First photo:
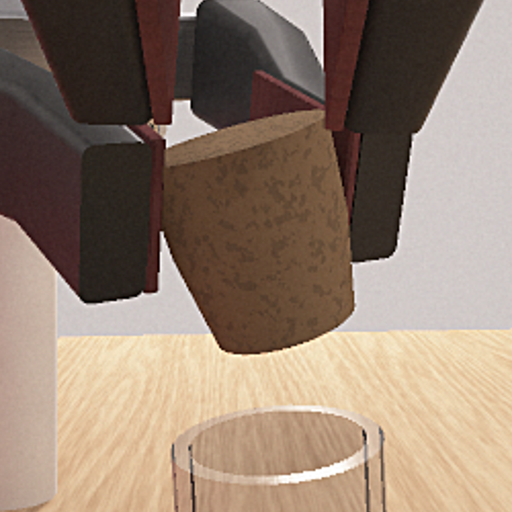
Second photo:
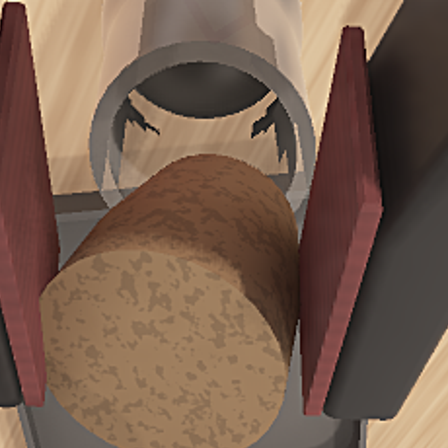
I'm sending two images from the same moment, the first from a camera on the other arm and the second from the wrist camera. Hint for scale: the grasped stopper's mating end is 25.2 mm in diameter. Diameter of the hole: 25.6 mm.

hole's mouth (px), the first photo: (278, 440)
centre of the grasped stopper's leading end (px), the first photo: (286, 322)
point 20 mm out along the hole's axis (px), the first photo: (270, 304)
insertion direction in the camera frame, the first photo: [0.05, 0.99, 0.09]
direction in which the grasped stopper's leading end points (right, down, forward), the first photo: [0.26, 0.95, 0.20]
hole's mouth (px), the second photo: (203, 157)
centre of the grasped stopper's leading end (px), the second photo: (217, 232)
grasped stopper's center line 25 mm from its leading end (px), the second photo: (163, 351)
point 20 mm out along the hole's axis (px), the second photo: (203, 236)
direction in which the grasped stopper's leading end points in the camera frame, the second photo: [0.20, -0.68, 0.71]
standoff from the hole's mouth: 17.2 mm
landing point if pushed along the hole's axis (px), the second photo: (215, 165)
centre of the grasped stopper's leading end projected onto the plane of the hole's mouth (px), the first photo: (292, 439)
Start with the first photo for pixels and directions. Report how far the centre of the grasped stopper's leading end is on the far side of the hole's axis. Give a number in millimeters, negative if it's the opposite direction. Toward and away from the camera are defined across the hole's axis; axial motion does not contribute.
-0.1
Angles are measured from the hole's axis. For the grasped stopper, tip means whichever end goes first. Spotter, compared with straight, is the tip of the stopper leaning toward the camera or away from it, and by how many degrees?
Away from the camera, 6°
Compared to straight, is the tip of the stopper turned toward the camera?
No
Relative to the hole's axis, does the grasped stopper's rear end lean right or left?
left
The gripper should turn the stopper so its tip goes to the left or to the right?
So the tip goes to the left.
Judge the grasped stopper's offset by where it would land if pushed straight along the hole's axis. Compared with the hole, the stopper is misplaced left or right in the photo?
Right
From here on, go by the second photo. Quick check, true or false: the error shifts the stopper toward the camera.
False
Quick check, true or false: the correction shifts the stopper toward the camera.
True
